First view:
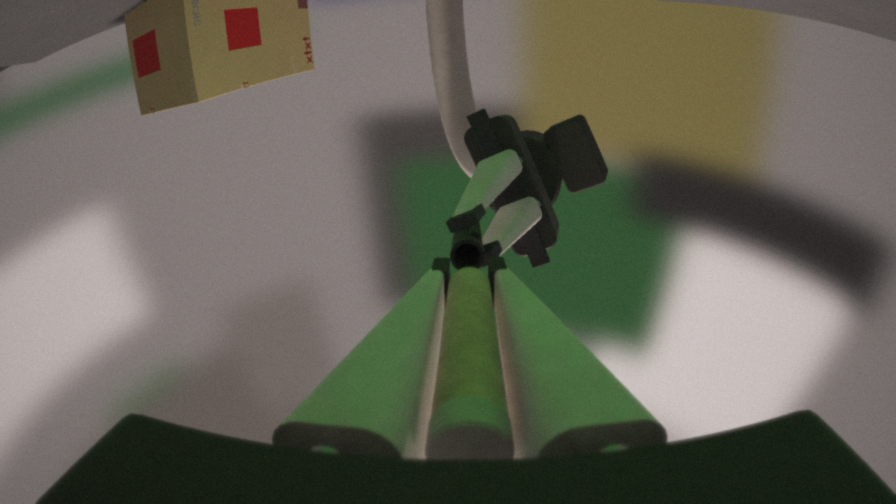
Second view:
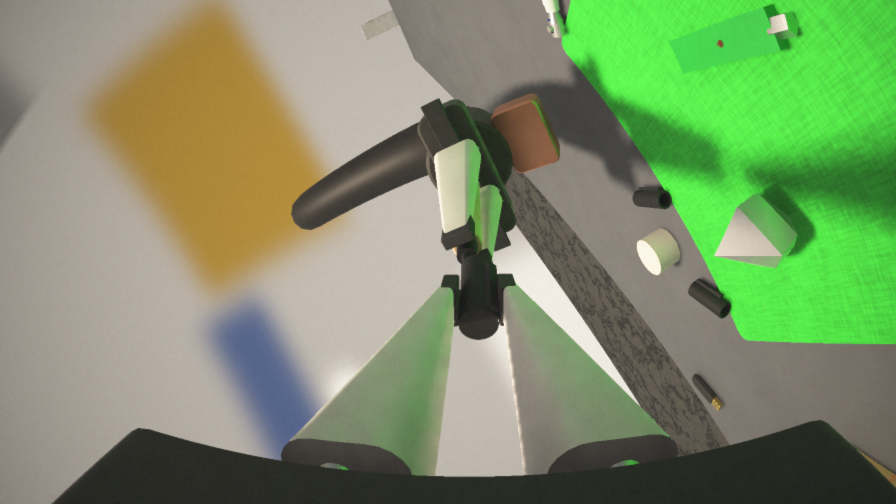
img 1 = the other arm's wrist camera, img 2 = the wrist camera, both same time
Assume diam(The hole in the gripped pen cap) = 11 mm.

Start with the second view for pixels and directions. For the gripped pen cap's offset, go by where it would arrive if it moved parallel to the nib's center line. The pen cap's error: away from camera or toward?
Toward the camera.
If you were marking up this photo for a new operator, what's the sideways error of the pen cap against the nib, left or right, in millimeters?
Right, 5 mm
